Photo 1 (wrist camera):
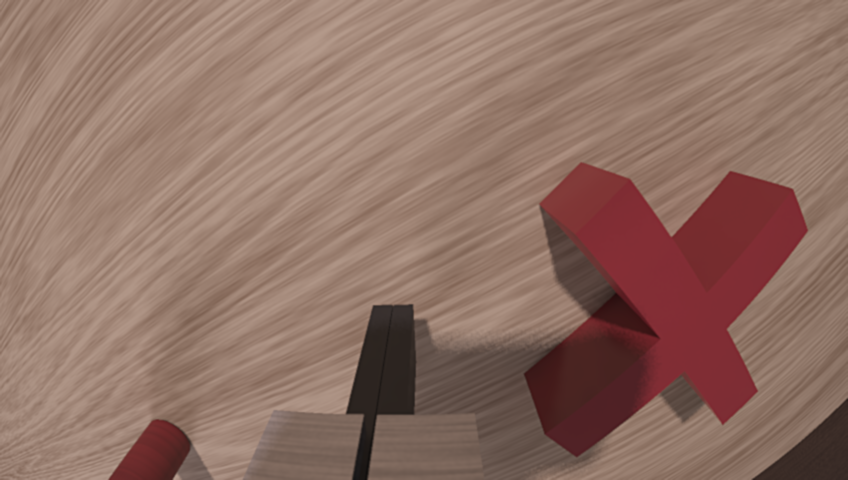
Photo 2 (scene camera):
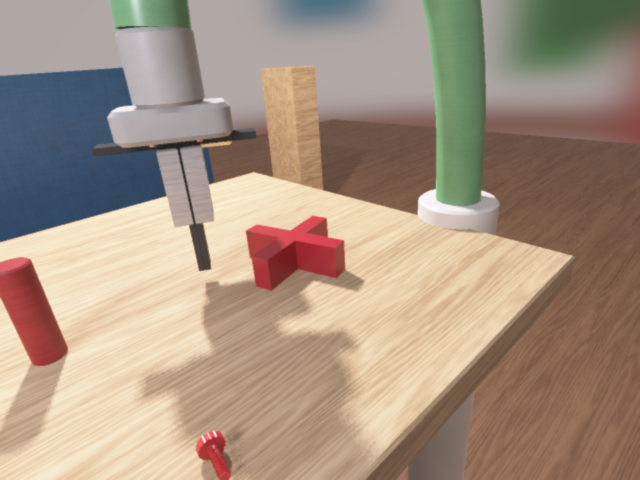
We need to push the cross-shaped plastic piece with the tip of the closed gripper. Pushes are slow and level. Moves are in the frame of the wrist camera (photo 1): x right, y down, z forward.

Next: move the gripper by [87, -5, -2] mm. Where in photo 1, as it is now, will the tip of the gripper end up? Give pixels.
[679, 305]

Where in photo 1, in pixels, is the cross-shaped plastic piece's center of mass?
[669, 310]

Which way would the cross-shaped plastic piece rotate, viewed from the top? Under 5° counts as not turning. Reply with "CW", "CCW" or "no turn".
no turn

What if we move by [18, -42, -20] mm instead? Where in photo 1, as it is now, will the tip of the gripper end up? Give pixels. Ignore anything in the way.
[467, 164]

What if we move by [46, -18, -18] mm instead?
[585, 273]
